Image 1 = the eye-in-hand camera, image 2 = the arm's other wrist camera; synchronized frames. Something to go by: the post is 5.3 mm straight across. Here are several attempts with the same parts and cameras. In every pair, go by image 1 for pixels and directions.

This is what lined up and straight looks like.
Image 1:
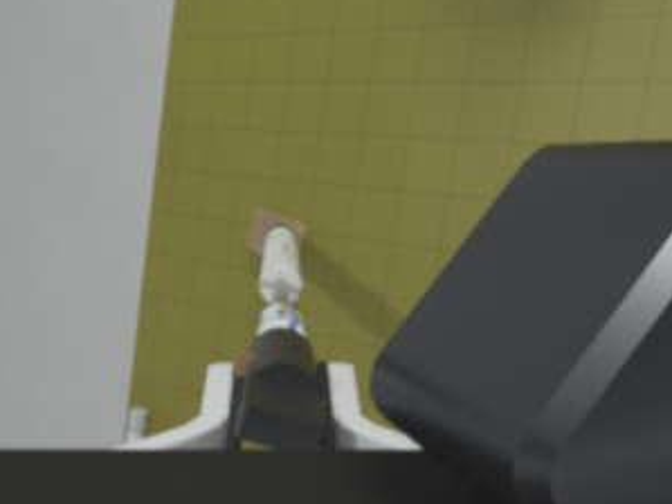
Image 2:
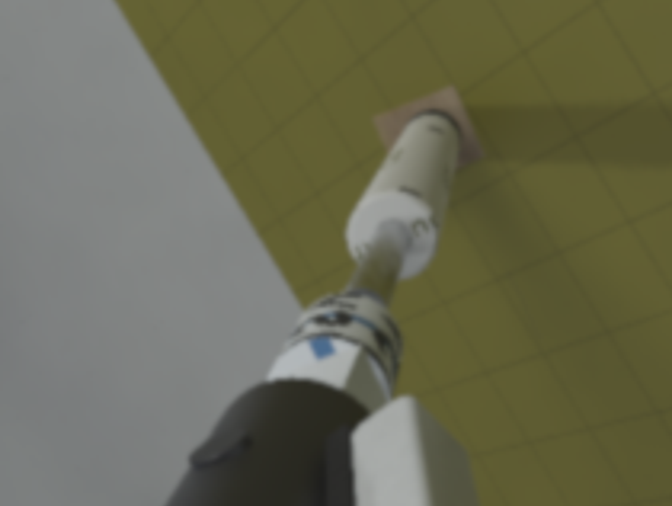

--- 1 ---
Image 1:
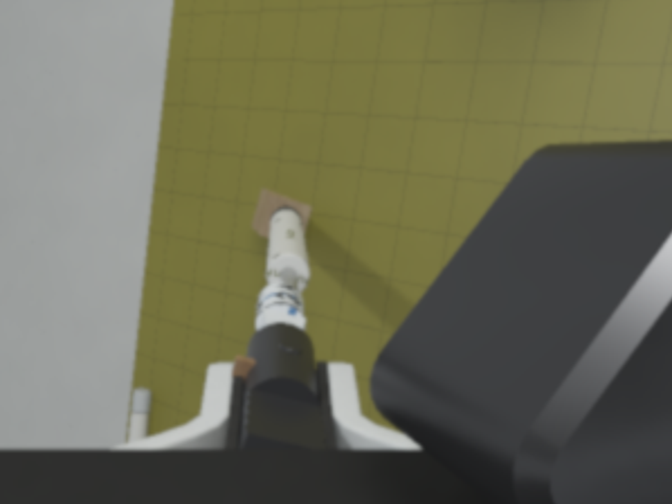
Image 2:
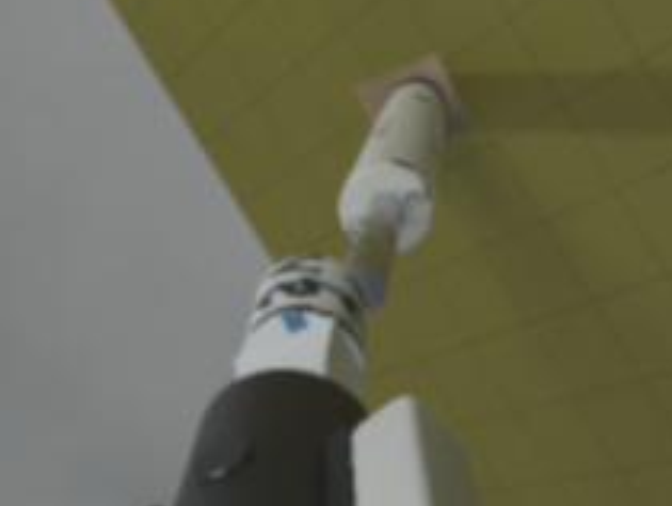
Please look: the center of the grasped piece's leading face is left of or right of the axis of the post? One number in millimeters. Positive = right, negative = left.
-2
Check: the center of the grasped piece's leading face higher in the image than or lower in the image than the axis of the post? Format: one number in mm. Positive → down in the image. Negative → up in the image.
-4
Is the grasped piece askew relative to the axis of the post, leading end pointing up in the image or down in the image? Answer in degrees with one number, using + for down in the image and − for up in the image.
-6
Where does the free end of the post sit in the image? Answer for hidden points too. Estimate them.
[289, 308]
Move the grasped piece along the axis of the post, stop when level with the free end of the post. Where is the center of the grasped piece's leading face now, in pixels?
[280, 294]
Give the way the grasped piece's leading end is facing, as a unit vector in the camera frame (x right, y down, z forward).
[0.00, -0.36, 0.93]

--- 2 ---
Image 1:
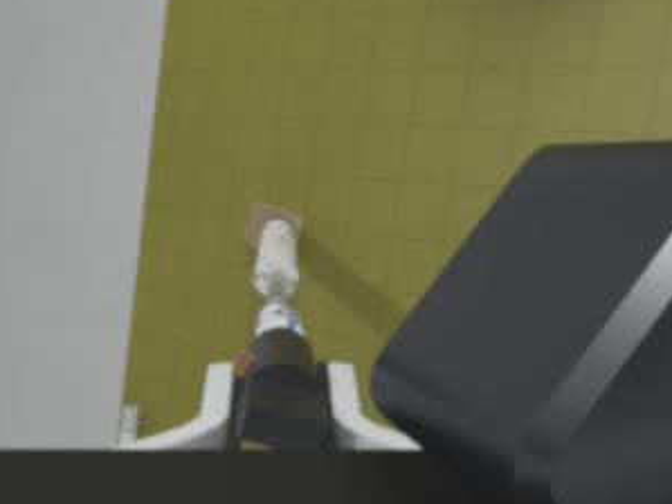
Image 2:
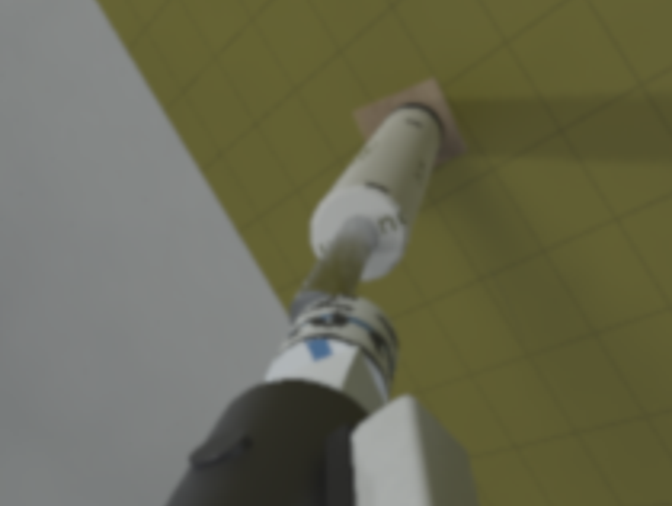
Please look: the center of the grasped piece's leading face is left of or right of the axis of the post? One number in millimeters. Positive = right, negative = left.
+1
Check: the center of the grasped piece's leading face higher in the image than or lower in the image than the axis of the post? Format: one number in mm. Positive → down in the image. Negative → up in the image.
+4
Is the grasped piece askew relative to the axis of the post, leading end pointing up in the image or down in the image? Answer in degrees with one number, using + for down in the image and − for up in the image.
0
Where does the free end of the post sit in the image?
[275, 307]
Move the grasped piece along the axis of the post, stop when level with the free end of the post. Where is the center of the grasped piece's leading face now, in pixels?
[279, 323]
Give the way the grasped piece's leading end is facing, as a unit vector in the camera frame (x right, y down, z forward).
[-0.01, -0.23, 0.97]
